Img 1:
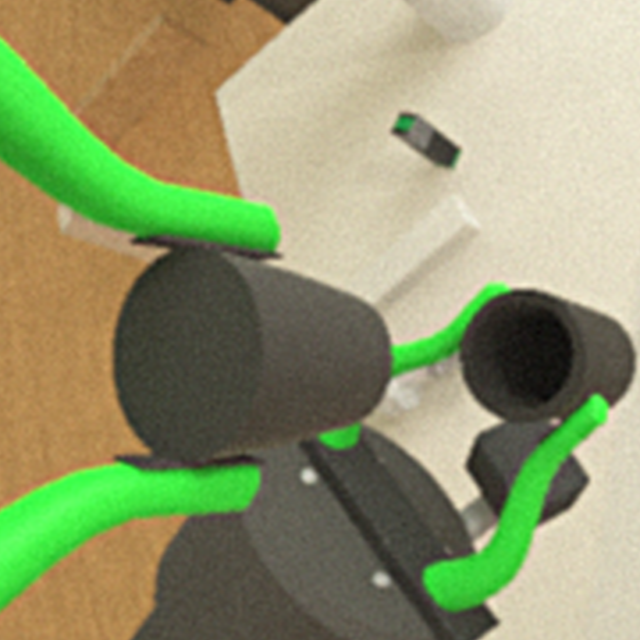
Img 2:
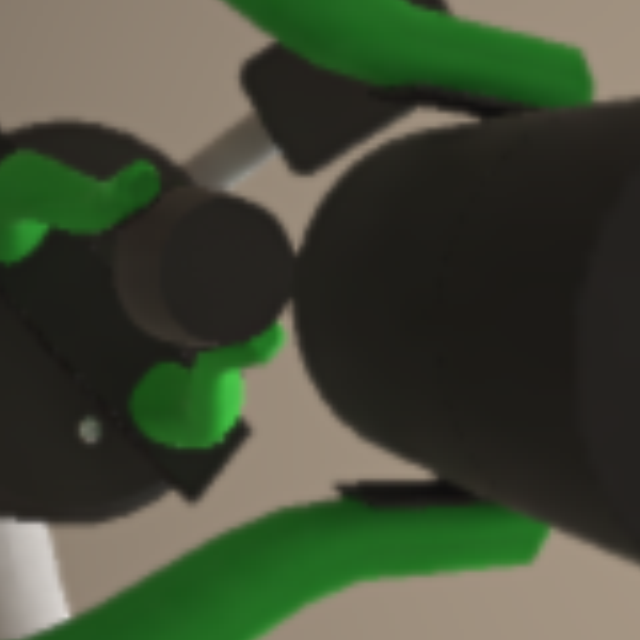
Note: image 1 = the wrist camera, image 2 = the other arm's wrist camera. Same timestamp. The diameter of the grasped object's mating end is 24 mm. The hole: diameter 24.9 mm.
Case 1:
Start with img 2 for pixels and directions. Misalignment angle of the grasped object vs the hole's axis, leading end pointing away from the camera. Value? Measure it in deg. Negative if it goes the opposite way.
0

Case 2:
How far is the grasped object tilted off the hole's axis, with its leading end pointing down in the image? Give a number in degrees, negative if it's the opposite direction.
0

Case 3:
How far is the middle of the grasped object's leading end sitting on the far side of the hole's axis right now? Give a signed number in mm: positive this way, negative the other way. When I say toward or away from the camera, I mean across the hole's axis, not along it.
-5
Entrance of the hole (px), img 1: x=520, y=355
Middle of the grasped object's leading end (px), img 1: x=334, y=360
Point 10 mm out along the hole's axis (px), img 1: x=504, y=353
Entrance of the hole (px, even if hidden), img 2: x=447, y=295
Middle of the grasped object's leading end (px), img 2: x=228, y=271
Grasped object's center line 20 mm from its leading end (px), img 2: x=201, y=267
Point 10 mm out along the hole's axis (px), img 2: x=408, y=289
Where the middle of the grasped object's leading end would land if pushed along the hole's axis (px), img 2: x=392, y=296
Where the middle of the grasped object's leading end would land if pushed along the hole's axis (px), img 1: x=502, y=369
